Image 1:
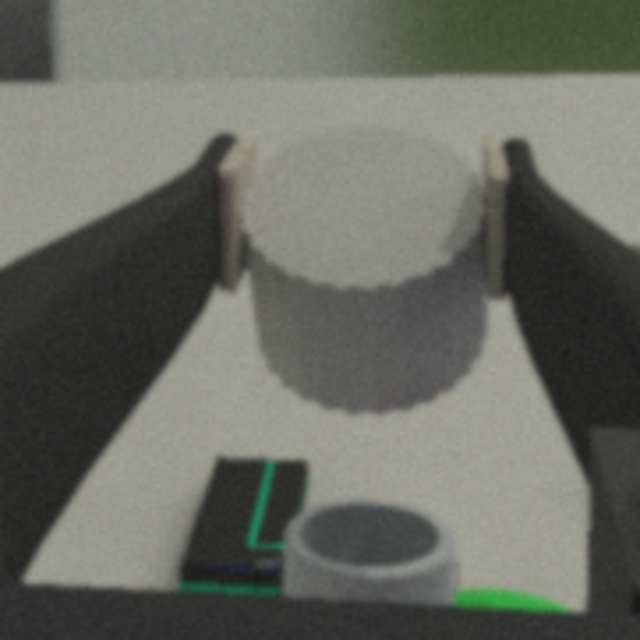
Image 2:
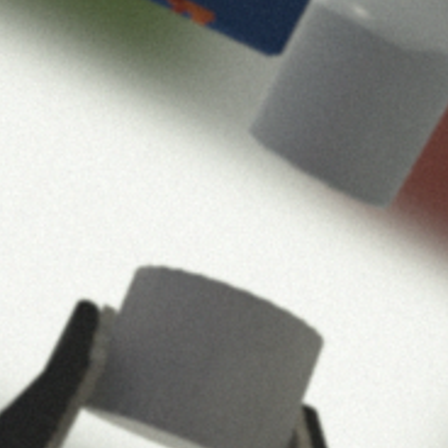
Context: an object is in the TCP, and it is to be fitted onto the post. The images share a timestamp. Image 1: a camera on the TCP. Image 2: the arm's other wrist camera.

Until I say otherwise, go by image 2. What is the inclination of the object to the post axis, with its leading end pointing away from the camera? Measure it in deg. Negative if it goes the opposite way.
27

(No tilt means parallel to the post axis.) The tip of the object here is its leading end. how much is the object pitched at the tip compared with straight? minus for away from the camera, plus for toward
-27°

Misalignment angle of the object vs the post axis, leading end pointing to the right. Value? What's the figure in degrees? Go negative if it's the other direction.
-7

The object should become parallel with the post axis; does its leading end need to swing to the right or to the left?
right

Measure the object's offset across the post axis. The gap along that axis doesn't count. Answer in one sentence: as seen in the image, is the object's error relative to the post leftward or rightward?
Its error is leftward.

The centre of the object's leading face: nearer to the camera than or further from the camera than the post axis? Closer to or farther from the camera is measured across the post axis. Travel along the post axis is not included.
further
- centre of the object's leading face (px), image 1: [371, 325]
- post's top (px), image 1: [369, 534]
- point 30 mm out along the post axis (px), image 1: [370, 283]
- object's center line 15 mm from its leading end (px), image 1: [364, 232]
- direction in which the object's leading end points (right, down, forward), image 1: [0.10, 0.81, 0.57]
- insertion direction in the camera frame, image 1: [0.01, 0.99, 0.13]
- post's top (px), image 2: [316, 170]
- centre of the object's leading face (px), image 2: [229, 307]
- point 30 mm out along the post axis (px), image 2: [203, 373]
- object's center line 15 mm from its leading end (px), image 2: [188, 411]
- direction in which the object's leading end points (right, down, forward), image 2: [0.36, -0.91, 0.21]
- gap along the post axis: 23 mm
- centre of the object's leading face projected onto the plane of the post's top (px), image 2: [310, 159]
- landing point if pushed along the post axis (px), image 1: [370, 506]

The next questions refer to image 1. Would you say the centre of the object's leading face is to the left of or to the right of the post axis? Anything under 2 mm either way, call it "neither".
neither

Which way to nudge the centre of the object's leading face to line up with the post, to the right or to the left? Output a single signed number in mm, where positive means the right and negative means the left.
0
